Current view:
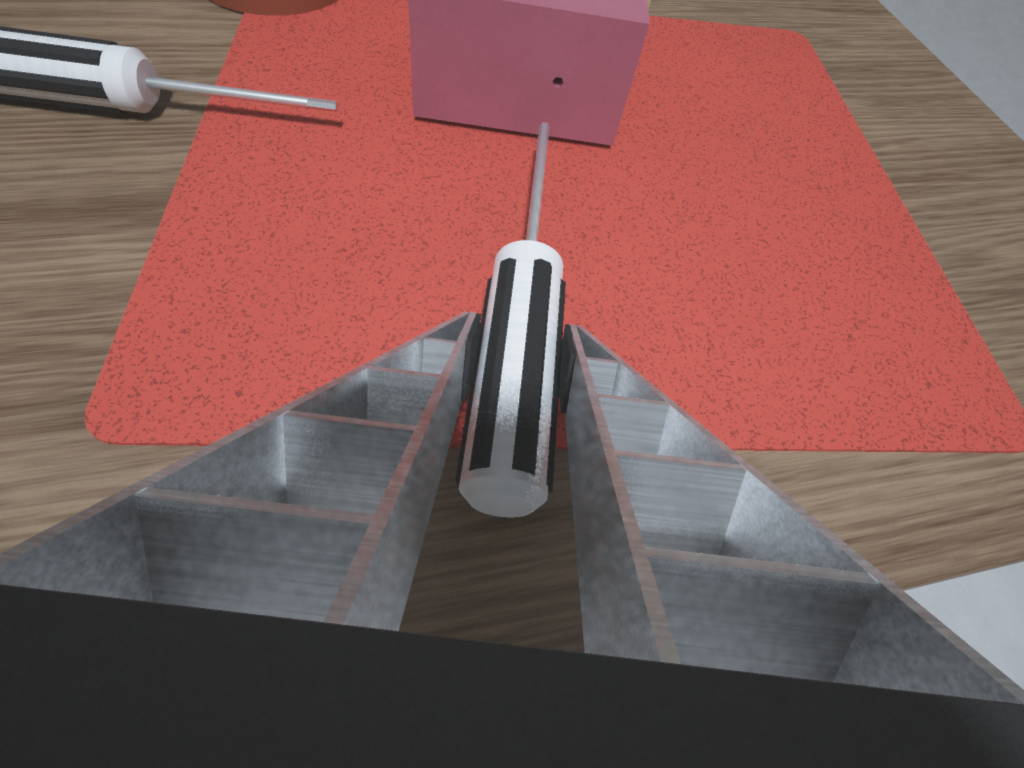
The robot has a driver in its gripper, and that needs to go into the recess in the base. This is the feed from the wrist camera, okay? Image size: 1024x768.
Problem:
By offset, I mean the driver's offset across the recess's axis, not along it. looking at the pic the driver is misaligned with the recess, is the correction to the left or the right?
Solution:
to the right

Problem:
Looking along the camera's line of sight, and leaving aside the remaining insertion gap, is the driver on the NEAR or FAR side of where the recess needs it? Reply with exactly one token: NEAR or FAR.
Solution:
FAR

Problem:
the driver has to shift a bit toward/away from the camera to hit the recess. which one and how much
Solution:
toward, 7.4 mm

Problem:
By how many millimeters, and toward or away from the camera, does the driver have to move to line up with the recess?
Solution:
7.4 mm toward the camera.
